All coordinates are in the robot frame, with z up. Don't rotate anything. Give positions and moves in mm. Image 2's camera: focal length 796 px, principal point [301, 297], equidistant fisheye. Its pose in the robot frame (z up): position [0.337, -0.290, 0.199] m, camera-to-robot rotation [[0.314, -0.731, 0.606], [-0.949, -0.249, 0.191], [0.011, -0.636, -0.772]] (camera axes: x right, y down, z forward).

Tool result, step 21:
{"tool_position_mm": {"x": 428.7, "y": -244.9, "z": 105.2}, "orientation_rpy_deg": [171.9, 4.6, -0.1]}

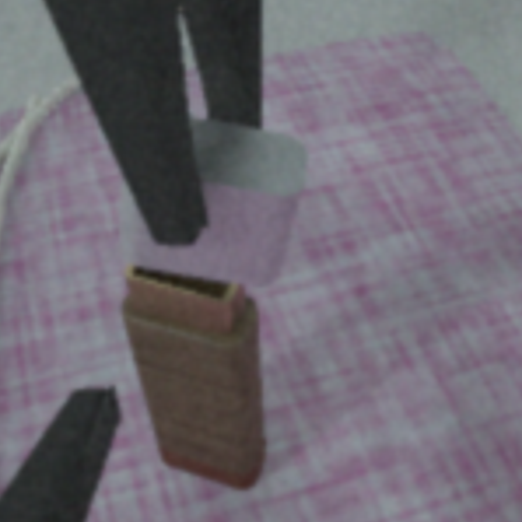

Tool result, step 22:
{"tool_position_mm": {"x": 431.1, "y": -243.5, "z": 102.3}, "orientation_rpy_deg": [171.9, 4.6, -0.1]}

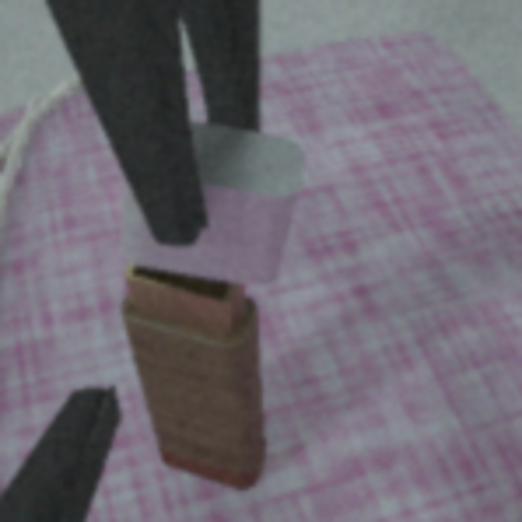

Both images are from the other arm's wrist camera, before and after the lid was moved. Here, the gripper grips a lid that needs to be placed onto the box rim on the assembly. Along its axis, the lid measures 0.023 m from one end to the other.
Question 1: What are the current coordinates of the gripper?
{"x": 431.1, "y": -243.5, "z": 102.3}

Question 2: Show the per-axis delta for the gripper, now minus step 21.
{"x": 2.4, "y": 1.4, "z": -2.9}

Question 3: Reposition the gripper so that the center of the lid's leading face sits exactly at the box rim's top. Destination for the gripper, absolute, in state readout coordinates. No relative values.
{"x": 430.8, "y": -238.6, "z": 93.0}
